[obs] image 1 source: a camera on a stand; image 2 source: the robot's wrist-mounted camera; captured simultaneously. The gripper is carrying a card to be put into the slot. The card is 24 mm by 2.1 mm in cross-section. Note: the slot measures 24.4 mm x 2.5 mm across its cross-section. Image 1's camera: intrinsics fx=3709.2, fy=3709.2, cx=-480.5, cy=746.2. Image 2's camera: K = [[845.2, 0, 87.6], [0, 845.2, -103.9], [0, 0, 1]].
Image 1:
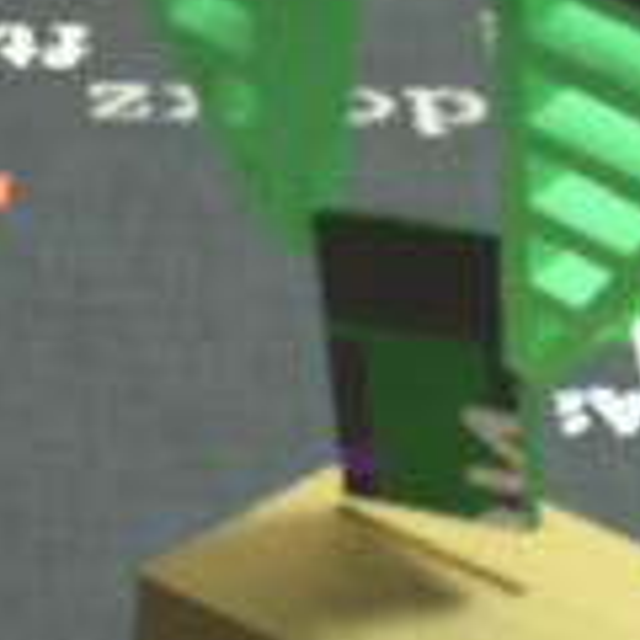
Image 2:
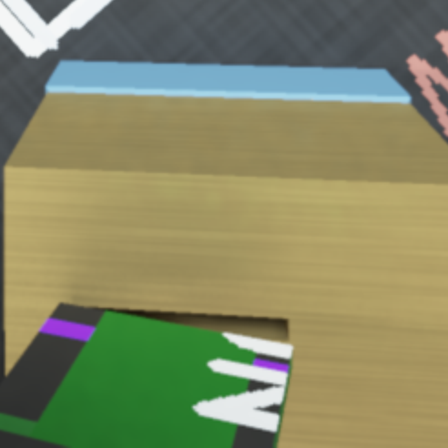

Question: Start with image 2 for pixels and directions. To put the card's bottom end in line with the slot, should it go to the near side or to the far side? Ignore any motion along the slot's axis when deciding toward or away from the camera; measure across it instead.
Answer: Far side
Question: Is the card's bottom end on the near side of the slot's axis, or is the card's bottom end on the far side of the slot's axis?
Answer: Near side
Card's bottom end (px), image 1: [440, 512]
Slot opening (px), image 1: [428, 548]
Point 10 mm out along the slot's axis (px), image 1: [437, 465]
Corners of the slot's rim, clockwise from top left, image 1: [329, 510], [344, 502], [531, 589], [516, 597]
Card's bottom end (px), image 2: [171, 332]
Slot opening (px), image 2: [171, 322]
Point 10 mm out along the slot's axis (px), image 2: [169, 380]
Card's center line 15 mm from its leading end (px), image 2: [128, 427]
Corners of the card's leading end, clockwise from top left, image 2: [60, 301], [292, 344], [292, 365], [60, 320]
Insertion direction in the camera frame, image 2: [0.11, -0.04, 0.99]
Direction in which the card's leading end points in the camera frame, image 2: [0.33, -0.05, 0.94]
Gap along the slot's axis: 3.9 mm
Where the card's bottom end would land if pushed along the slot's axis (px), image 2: [171, 311]
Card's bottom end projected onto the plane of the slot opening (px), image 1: [436, 544]
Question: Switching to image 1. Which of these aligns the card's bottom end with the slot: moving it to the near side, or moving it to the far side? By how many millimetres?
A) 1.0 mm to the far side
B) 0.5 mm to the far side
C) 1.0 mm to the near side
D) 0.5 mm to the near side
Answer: C
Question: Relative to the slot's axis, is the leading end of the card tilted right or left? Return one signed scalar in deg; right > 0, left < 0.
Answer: 11
